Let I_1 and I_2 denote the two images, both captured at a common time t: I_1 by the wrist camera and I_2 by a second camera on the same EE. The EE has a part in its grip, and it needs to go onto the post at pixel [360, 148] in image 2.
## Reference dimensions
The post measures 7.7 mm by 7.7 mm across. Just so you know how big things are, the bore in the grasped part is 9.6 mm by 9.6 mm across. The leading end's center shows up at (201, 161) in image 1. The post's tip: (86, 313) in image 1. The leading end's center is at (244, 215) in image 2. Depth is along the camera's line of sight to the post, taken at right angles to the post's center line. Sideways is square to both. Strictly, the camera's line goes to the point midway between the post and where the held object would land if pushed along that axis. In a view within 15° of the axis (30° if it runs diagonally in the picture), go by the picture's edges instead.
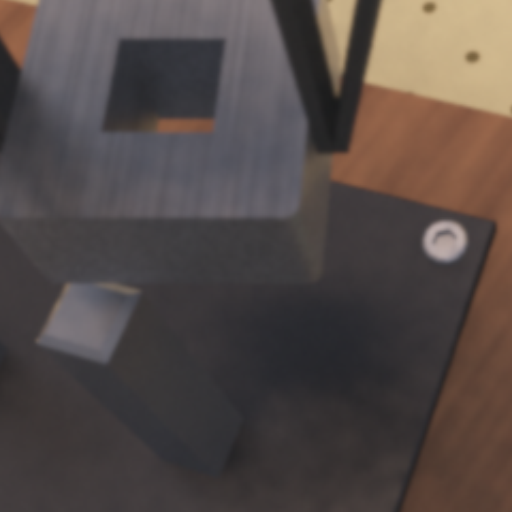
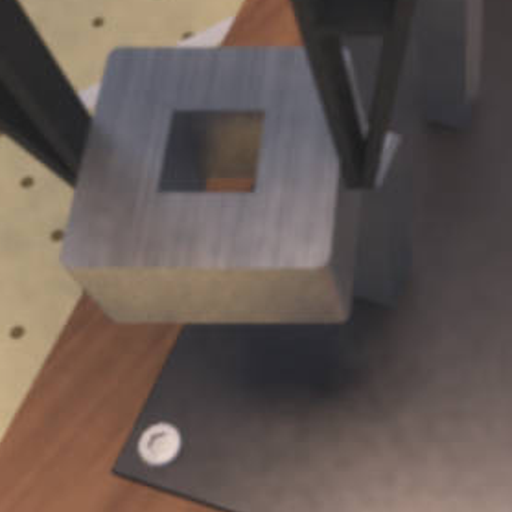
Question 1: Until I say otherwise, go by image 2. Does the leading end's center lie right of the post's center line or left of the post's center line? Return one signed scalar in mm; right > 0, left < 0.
-14.9

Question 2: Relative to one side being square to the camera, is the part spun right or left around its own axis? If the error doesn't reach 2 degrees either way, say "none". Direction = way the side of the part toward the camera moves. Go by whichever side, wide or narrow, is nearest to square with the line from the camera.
left

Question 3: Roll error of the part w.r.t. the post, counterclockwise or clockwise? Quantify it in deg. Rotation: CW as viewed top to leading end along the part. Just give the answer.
17 degrees counterclockwise

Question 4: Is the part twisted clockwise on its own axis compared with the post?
no

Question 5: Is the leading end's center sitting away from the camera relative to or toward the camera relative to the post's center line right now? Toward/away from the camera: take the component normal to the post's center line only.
toward

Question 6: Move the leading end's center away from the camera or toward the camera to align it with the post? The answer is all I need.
away

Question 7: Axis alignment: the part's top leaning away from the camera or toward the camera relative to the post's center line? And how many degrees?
2 degrees away

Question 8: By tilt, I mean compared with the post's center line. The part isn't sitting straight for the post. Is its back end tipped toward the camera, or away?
Away

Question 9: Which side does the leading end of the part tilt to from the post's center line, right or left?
right

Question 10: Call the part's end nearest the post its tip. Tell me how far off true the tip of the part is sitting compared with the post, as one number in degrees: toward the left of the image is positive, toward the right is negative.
-3°
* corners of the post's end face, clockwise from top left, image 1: (73, 278), (127, 293), (99, 350), (44, 334)
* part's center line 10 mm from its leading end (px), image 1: (177, 110)
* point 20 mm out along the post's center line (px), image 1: (2, 223)
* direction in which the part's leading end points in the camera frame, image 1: [0.00, 0.51, 0.86]
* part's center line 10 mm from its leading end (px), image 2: (223, 172)
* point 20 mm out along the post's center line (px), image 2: (346, 58)
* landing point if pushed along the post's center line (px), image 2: (254, 240)
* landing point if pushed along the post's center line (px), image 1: (219, 193)
